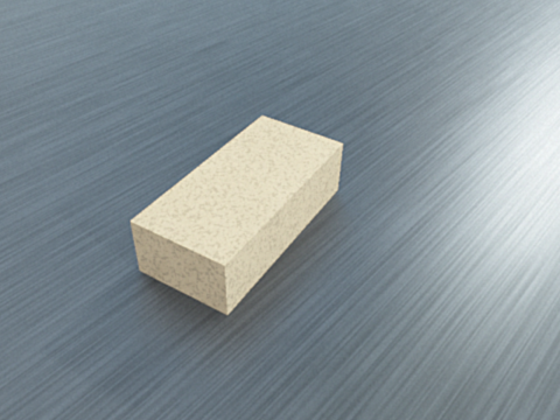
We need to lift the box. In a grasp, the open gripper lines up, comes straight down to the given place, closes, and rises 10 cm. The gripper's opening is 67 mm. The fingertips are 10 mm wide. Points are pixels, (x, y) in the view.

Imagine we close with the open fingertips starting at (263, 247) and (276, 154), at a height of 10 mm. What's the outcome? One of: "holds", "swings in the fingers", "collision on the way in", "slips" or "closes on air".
collision on the way in
